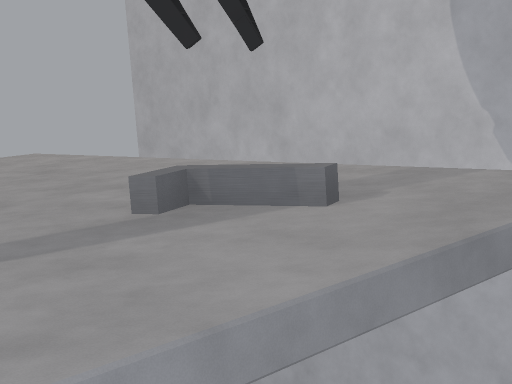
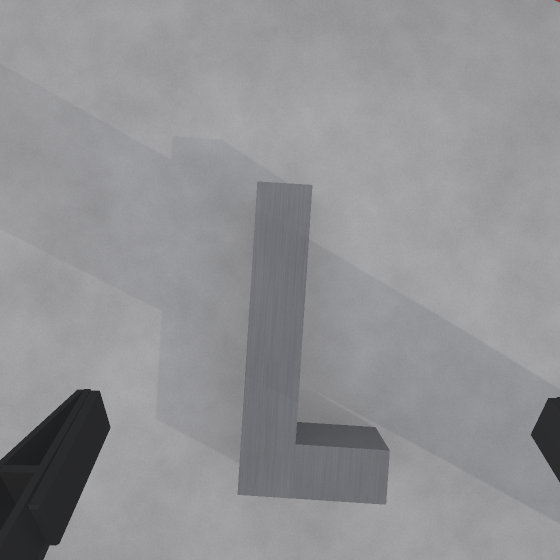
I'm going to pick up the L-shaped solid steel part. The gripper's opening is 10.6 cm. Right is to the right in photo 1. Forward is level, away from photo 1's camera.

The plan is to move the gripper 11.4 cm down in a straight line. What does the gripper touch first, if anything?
Nothing
